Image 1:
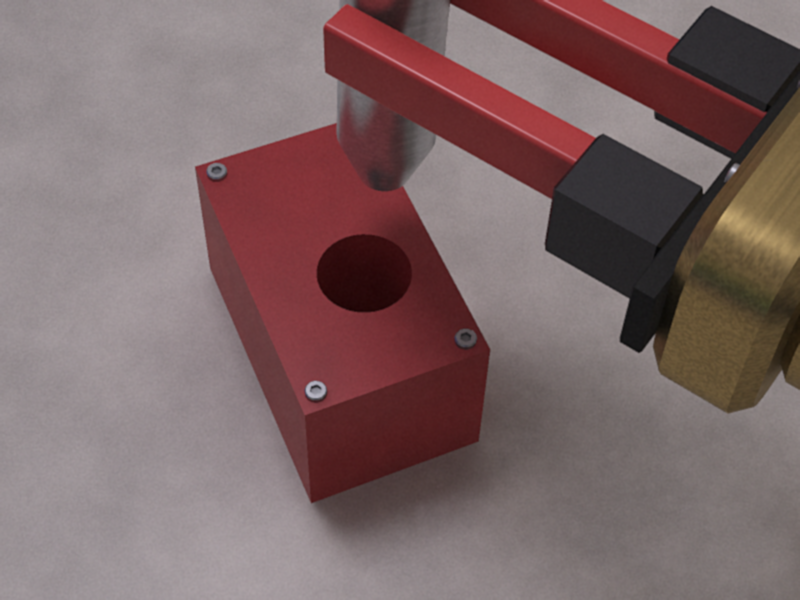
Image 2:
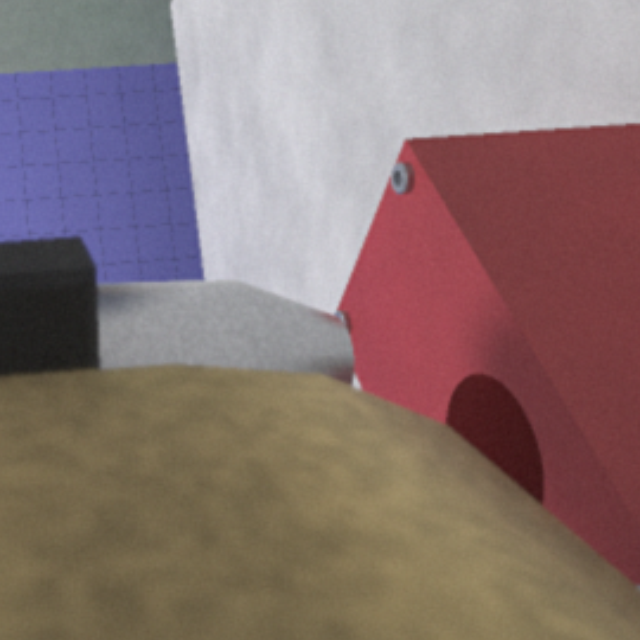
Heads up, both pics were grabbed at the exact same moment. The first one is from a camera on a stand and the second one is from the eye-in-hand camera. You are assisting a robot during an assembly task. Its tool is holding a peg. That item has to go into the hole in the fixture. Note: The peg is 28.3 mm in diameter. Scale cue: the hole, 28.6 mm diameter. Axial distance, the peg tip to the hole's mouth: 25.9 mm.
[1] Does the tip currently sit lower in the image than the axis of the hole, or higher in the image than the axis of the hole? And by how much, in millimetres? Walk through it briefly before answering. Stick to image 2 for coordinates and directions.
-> Tip at [334, 359], hole at [490, 456]
Gap along the axis ≈ 25.9 mm
Pushed straight in, it lands at [479, 347]
Its miss has a component of 109.5 px toward the top of the picture
Scale that way ≈ 5.9 px/mm
Offset = 109.5 / 5.9 = 18.6 mm
=> 18.6 mm higher
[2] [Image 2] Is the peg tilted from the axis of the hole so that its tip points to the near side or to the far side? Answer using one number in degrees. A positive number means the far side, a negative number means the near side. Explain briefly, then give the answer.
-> Tip at [334, 359]
30 mm back along its center line: [163, 364]
If it were straight, that would be at [163, 372]
The difference has a component of 0.9 px to the near side
At about 1.22 px/mm, that's 0.9 / 1.22 = 0.7 mm
Its back end leans asin(0.7 / 30) = 1° that way, so its tip points to the far side
=> 1
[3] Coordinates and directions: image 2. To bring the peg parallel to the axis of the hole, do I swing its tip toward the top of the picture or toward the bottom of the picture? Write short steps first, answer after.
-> Tip at [334, 359]
30 mm back along its center line: [163, 364]
If it were straight, that would be at [163, 372]
The difference has a component of 7.9 px toward the top of the picture
At about 5.89 px/mm, that's 7.9 / 5.89 = 1.3 mm
Its back end leans asin(1.3 / 30) = 2° that way, so its tip points toward the bottom of the picture
=> Up
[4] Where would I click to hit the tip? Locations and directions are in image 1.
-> [384, 171]
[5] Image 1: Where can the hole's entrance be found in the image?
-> [364, 272]
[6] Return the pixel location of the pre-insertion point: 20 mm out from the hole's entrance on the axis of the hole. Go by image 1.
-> [364, 232]
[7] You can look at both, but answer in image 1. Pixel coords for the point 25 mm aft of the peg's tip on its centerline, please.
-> [387, 112]
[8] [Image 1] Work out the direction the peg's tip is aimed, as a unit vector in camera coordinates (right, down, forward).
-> [-0.05, 0.59, 0.81]
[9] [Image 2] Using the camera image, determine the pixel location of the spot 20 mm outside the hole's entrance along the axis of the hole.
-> [377, 465]
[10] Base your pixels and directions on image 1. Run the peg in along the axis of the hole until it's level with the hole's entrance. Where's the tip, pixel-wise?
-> [383, 224]
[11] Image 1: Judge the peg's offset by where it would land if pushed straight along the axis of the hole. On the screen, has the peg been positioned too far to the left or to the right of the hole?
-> It has been positioned too far to the right.
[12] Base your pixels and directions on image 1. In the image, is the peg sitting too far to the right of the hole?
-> Yes
